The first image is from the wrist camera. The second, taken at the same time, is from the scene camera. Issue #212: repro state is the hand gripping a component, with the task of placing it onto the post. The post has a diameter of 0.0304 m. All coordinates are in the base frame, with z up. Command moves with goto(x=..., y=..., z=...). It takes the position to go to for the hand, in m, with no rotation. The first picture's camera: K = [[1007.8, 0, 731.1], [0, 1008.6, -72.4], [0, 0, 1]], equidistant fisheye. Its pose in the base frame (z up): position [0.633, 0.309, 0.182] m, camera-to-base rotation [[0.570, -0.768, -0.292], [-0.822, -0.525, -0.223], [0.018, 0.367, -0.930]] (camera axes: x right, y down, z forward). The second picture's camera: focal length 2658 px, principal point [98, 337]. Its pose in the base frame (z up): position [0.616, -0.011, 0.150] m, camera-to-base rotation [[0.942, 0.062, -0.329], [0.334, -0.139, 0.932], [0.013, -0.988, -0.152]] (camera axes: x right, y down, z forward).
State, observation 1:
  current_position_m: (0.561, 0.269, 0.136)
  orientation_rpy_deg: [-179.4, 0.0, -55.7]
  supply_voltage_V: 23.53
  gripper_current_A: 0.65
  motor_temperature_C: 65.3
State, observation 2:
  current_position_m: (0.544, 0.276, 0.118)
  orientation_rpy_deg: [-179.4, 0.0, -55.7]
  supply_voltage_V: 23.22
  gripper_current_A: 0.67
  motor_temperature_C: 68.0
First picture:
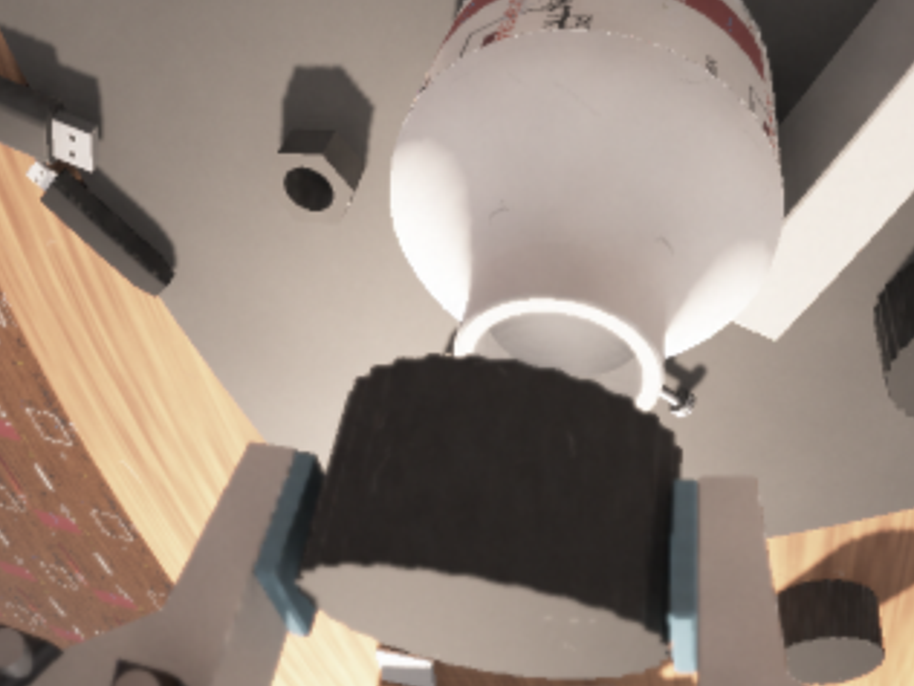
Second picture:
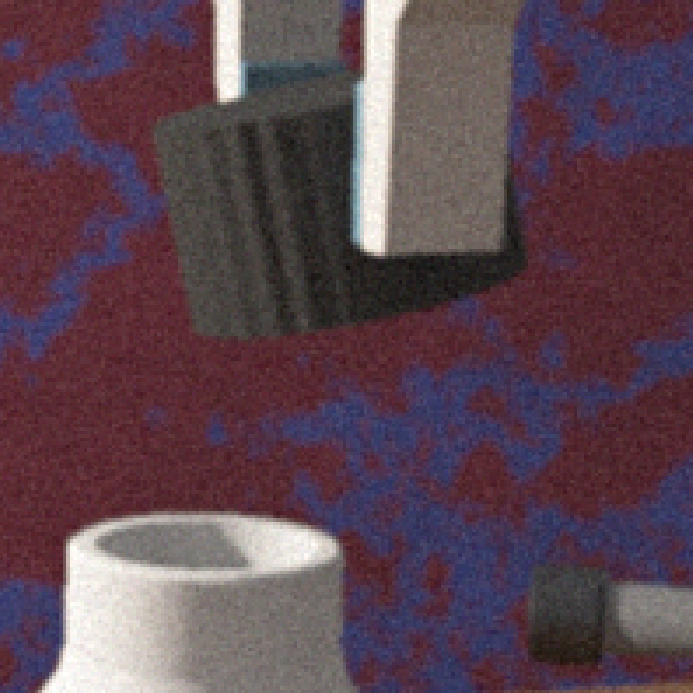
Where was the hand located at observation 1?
(0.561, 0.269, 0.136)
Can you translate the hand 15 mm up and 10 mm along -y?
goto(x=0.544, y=0.266, z=0.133)
